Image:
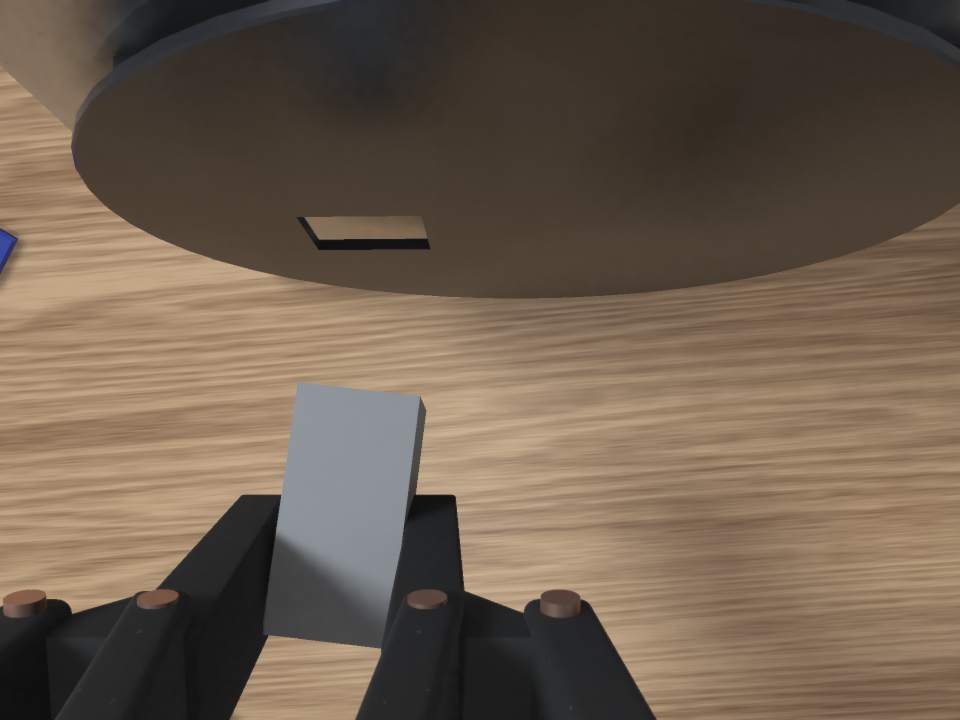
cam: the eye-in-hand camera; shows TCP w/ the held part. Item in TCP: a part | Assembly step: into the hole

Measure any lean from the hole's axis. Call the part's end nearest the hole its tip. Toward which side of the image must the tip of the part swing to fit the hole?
Left
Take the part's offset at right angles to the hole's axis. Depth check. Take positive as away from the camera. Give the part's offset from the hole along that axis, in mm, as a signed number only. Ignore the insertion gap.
+2
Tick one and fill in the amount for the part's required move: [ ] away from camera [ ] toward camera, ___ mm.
Toward camera, 2 mm
